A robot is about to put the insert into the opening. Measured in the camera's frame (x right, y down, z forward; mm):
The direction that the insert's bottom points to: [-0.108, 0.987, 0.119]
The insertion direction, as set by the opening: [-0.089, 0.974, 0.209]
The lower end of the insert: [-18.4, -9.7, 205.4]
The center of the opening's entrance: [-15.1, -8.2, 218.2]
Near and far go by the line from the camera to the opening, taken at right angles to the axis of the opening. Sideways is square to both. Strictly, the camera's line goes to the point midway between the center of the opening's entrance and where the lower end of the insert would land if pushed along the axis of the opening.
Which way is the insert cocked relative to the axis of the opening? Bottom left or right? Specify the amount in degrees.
1.5° left
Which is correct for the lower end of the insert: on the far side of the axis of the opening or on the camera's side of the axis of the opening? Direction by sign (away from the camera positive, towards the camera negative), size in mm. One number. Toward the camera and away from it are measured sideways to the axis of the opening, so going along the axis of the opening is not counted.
-12.0
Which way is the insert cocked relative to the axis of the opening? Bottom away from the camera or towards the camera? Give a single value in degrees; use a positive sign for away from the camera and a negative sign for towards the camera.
-5.1
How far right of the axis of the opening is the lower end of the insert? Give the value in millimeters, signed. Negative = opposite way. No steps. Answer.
-4.5
